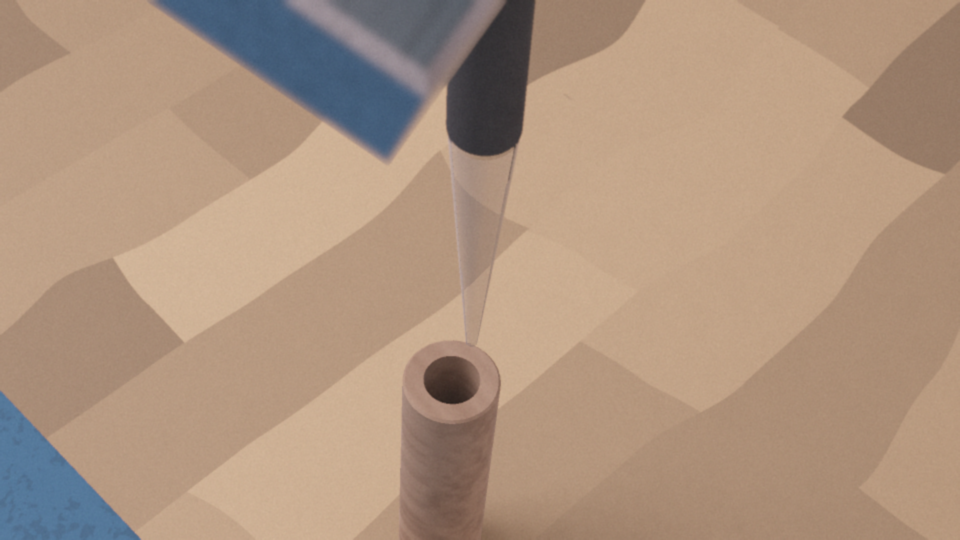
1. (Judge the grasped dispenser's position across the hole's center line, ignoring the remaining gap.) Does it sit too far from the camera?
No.
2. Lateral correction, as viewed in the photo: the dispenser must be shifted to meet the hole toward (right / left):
Left
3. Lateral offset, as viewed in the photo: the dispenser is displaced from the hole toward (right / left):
Right
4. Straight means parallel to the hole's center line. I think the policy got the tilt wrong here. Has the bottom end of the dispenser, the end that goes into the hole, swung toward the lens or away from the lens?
away
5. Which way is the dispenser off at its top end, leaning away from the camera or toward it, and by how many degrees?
Toward the camera, 5°
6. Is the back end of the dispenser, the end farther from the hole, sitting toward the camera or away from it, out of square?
Toward the camera
